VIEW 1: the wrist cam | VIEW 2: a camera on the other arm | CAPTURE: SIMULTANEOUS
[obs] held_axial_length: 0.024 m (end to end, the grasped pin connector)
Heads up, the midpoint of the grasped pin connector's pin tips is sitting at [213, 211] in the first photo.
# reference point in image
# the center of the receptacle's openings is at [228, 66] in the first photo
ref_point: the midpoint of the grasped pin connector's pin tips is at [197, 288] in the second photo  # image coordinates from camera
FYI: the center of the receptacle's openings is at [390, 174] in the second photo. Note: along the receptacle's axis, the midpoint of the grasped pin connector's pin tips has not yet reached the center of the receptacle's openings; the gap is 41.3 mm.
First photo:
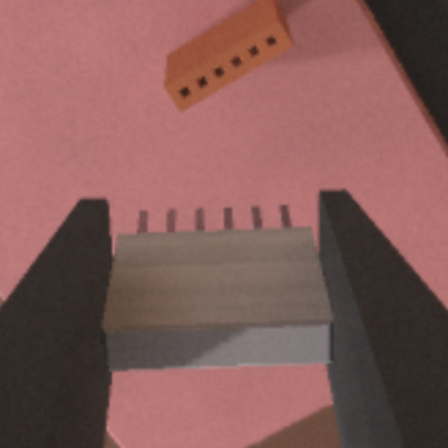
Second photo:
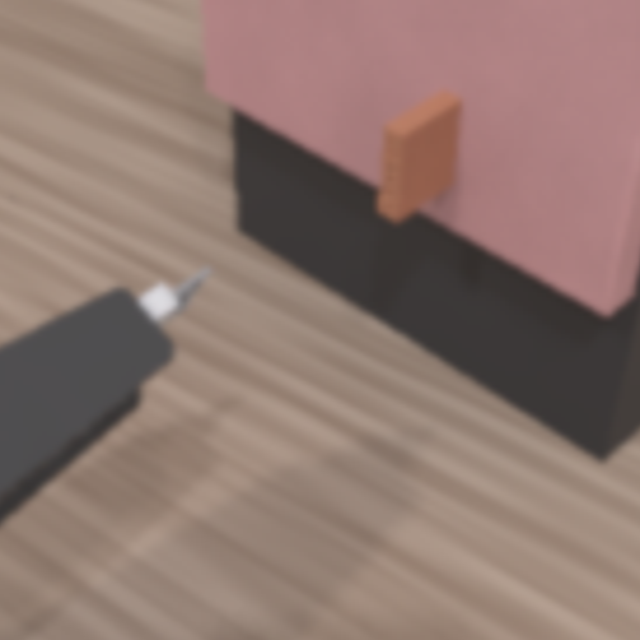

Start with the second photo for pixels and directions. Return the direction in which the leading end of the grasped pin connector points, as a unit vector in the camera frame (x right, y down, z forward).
[0.72, -0.52, 0.46]
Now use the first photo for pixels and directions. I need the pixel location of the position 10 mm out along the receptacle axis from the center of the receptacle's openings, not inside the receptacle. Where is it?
[230, 92]
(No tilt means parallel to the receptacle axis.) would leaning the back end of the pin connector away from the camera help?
yes
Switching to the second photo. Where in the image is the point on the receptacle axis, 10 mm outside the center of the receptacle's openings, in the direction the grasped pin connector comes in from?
[346, 202]
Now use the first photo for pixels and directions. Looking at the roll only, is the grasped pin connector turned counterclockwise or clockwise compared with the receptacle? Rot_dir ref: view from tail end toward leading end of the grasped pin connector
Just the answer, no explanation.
clockwise
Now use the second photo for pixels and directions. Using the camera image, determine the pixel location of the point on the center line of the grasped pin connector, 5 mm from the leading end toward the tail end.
[171, 306]
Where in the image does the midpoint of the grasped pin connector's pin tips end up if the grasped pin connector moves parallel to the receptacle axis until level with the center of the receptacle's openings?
[393, 165]
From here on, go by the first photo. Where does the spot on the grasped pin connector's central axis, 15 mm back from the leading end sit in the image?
[216, 287]
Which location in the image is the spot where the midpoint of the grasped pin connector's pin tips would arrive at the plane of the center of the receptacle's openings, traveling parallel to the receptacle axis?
[211, 72]
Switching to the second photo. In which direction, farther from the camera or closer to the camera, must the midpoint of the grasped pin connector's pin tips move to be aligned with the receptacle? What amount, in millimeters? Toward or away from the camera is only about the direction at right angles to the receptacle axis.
2.0 mm farther
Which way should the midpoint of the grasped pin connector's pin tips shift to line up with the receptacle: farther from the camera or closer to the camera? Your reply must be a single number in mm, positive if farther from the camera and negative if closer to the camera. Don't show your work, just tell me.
+2.0
